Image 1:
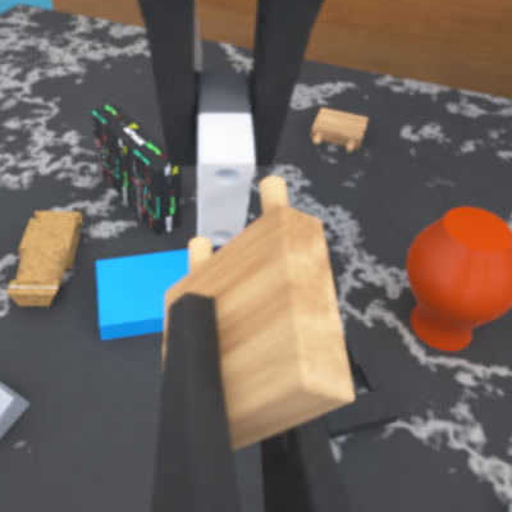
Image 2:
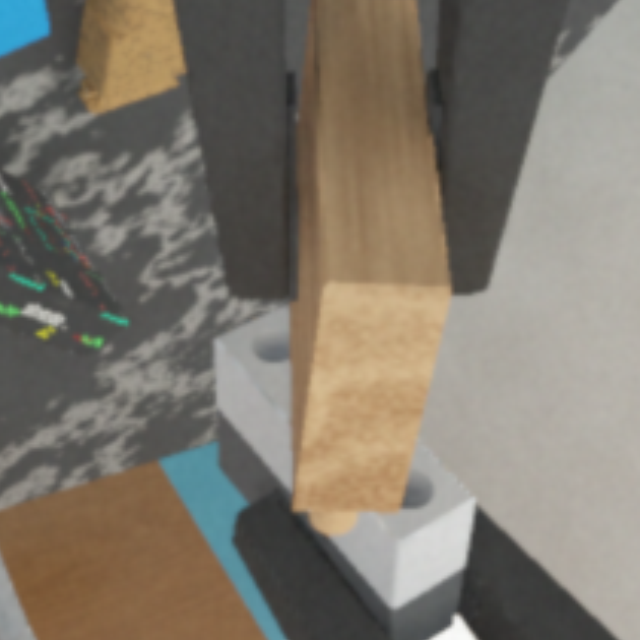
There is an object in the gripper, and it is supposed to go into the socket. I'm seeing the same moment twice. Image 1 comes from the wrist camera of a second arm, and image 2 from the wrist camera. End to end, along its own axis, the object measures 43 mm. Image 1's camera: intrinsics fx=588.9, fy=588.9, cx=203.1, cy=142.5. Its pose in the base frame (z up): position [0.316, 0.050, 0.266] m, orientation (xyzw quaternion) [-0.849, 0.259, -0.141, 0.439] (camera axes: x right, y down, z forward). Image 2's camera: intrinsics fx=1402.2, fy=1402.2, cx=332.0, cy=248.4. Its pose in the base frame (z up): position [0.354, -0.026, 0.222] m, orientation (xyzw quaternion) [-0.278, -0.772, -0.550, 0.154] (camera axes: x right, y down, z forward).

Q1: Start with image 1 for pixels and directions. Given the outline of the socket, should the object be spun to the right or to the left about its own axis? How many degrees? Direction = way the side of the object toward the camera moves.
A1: Left, 33.6°

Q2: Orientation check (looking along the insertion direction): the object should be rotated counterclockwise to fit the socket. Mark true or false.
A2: True

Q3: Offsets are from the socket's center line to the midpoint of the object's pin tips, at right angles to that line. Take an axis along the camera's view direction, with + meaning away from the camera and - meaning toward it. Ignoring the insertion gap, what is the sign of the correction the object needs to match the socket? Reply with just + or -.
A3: +

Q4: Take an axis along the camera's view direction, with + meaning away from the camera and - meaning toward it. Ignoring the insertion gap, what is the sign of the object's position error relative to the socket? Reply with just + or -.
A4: -

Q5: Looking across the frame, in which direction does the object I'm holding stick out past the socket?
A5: To the right.

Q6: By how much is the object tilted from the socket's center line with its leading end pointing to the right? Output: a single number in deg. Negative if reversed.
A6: -0.5

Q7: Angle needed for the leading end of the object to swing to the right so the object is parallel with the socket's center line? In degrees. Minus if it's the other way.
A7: 0.5

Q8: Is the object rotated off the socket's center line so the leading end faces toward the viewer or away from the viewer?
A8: Away

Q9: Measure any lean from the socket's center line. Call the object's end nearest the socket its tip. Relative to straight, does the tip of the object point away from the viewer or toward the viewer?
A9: away

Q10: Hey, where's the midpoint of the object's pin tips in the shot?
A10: (234, 213)

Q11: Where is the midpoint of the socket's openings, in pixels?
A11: (223, 208)

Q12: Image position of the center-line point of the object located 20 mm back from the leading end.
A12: (239, 299)

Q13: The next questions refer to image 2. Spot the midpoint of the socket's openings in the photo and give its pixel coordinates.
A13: (338, 413)

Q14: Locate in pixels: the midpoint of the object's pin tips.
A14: (328, 417)

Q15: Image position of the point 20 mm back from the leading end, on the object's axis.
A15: (347, 298)

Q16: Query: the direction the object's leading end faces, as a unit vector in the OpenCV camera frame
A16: [-0.10, 0.68, 0.73]

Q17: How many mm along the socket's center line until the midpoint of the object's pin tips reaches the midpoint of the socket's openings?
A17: 1.8 mm

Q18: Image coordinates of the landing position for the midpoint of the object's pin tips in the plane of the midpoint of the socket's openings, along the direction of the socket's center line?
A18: (328, 428)

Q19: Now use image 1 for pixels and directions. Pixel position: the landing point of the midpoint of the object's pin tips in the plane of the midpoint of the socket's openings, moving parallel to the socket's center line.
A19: (233, 206)

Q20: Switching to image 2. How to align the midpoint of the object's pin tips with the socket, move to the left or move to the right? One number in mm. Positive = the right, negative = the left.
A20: 1.0

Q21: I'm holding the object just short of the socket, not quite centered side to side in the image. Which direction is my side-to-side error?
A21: Leftward.

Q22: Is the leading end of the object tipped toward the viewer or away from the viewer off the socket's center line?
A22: Away

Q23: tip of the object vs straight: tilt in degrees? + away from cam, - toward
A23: +4.8°
